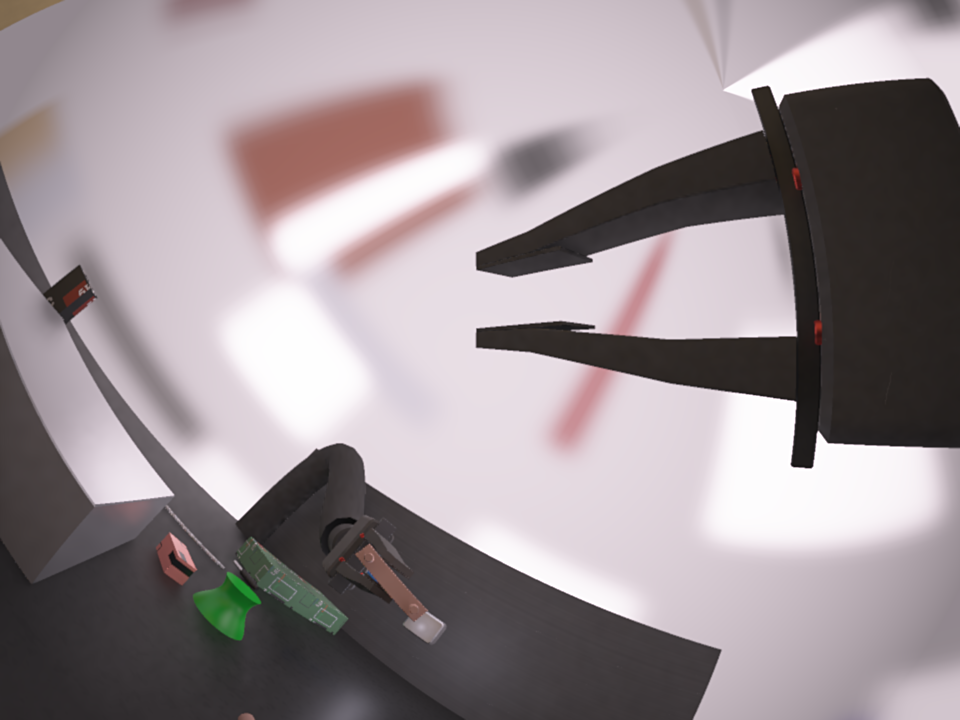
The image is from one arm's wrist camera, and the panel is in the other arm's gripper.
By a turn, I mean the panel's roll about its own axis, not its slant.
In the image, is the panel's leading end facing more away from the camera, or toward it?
toward

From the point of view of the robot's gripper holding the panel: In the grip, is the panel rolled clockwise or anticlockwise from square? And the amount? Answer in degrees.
anticlockwise, 13°
